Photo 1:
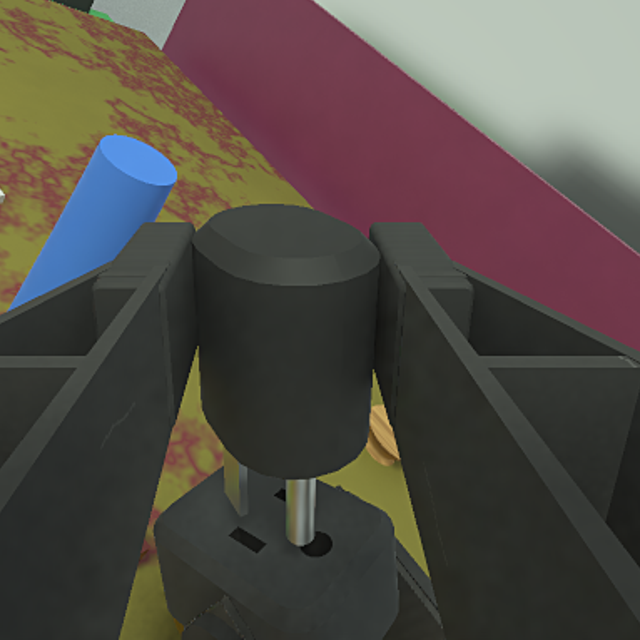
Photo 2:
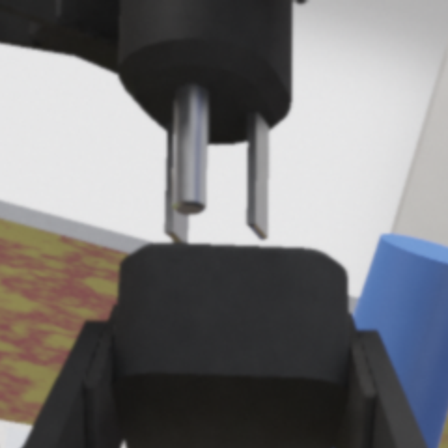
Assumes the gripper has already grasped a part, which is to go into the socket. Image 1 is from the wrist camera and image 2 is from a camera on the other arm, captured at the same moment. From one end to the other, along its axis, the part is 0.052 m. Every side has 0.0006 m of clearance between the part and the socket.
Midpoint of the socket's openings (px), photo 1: (290, 529)
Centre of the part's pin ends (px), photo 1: (282, 510)
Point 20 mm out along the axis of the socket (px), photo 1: (279, 434)
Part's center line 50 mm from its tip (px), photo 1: (282, 237)
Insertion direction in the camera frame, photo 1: [0.10, 0.97, 0.23]
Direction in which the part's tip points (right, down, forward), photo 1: [0.00, 0.94, 0.33]
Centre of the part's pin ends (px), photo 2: (204, 225)
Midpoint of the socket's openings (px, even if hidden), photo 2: (230, 287)
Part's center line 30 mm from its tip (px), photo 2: (208, 33)
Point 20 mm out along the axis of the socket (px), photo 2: (234, 166)
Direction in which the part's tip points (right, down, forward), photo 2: [-0.01, 0.98, -0.17]
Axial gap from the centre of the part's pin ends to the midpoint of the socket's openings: 8.4 mm
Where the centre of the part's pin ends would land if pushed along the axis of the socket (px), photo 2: (202, 278)
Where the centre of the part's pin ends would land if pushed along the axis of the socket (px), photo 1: (287, 550)
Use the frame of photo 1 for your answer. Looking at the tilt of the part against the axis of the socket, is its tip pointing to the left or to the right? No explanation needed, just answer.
Left
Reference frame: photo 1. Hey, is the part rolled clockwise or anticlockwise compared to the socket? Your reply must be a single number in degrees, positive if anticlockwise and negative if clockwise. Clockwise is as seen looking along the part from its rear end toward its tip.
-19
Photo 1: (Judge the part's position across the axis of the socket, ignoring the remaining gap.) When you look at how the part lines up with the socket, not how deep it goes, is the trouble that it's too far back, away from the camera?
No
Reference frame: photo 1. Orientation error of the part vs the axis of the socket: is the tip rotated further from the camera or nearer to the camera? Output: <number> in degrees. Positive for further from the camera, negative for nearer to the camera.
7
